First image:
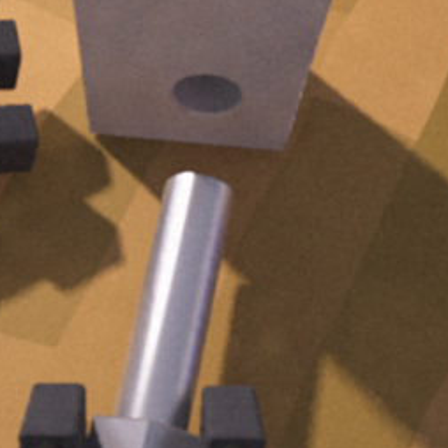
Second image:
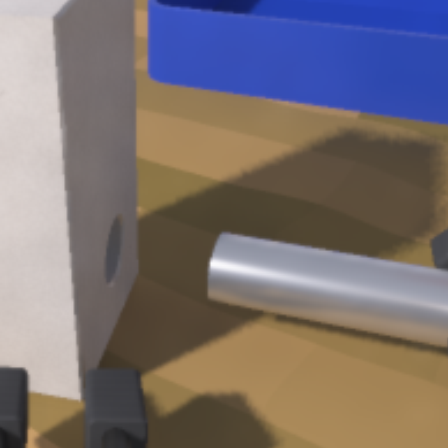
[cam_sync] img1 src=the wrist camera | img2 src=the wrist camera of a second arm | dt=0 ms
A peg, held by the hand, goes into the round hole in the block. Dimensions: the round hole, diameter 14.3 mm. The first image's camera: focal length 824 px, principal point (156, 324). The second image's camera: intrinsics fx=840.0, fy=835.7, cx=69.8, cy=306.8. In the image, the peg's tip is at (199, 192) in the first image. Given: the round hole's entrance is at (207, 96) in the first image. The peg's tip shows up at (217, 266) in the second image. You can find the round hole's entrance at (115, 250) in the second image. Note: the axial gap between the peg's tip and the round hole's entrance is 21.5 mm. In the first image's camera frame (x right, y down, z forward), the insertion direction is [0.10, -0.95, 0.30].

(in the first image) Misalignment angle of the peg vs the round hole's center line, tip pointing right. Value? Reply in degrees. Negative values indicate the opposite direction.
6.3
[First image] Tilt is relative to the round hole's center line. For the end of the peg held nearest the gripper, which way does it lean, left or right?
left
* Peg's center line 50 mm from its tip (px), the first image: (147, 434)
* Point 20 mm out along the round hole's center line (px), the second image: (210, 263)
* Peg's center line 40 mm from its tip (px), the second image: (426, 305)
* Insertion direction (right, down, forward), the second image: [-0.95, -0.15, 0.28]
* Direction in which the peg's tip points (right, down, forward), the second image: [-0.91, -0.20, 0.37]
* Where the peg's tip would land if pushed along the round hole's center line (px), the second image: (115, 253)
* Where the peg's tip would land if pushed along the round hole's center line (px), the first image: (207, 98)
